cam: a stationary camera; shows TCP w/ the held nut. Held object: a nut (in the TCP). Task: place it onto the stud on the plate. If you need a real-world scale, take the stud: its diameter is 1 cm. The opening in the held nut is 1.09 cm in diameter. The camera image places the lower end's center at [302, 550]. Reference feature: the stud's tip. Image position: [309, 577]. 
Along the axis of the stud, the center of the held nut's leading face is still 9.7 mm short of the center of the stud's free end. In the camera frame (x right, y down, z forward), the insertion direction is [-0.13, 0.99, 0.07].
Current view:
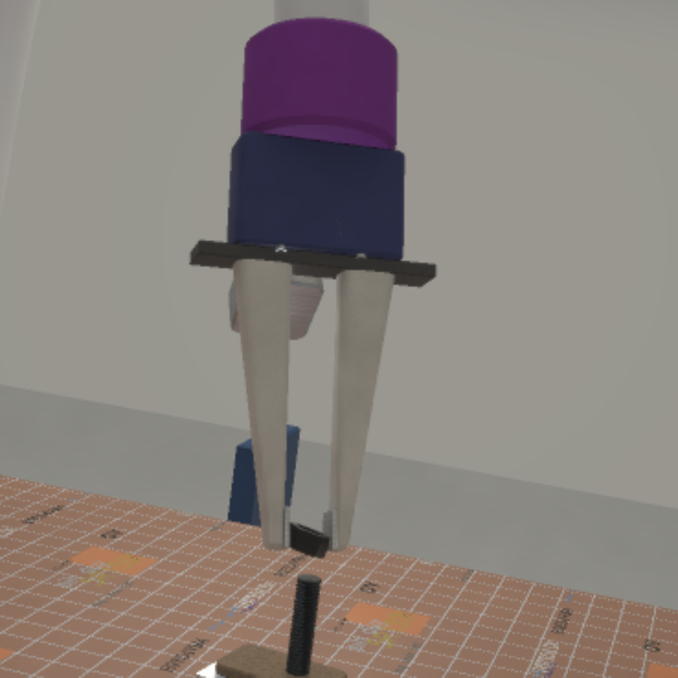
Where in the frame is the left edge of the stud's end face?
[297, 576]
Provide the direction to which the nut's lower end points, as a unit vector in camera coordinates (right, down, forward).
[-0.37, 0.92, -0.11]
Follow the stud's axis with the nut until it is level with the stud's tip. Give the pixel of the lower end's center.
[299, 574]
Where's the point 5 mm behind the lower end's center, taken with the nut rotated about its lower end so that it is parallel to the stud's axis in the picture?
[303, 538]
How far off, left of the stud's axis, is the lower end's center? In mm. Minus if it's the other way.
+4
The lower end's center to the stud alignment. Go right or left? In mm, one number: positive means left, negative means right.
-4
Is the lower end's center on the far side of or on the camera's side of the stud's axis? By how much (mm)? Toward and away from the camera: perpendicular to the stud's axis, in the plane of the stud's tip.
Hard to tell from this view: somewhere between 0 mm and 10 mm to the far side. I'd look again from closer, or from another side.
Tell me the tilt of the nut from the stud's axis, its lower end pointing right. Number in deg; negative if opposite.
-15
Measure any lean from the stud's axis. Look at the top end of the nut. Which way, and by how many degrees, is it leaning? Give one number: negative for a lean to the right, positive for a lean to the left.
-15°
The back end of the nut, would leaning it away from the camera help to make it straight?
No
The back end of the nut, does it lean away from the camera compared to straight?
Yes
